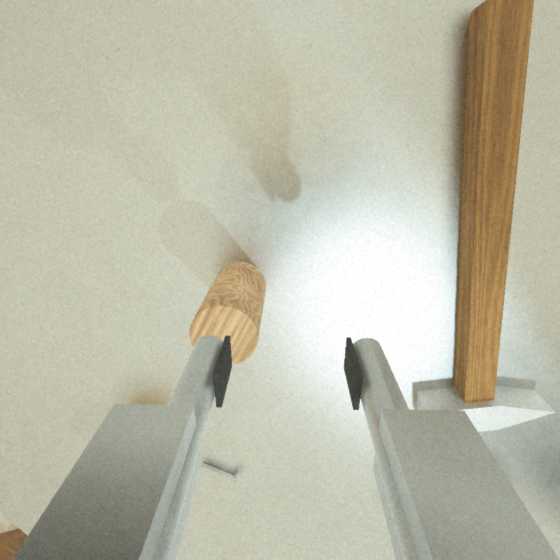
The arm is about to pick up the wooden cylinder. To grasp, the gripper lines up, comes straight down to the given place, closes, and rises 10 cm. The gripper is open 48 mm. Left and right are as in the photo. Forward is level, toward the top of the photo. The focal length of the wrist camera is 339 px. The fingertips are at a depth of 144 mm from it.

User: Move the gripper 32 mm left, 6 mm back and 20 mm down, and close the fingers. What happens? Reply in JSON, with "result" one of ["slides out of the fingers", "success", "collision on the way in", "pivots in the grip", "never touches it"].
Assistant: {"result": "never touches it"}

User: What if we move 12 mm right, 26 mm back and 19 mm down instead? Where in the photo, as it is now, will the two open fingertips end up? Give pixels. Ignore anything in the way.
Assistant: [263, 372] and [358, 374]

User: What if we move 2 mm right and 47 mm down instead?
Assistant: [248, 301] and [335, 302]

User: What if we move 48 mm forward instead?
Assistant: [224, 242] and [354, 243]

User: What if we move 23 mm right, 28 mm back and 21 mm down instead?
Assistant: [284, 373] and [378, 374]
